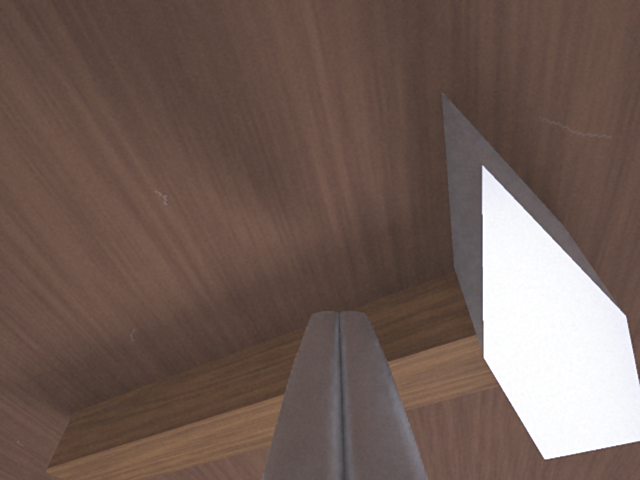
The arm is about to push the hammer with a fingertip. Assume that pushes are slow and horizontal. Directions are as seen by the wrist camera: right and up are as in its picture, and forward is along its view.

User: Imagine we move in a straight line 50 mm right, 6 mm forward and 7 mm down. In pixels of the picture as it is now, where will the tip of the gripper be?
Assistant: (525, 343)

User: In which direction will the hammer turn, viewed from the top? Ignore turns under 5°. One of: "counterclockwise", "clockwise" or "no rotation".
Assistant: no rotation
